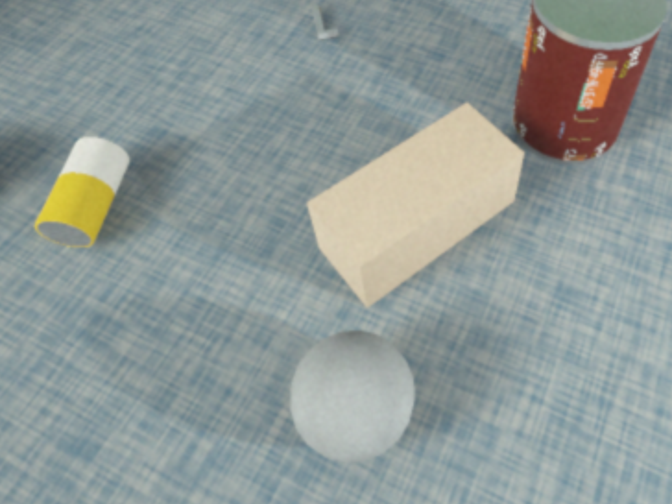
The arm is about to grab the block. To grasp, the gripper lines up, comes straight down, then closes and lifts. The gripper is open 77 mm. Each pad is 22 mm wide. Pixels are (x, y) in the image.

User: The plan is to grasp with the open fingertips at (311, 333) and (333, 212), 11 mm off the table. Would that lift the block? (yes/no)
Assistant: no
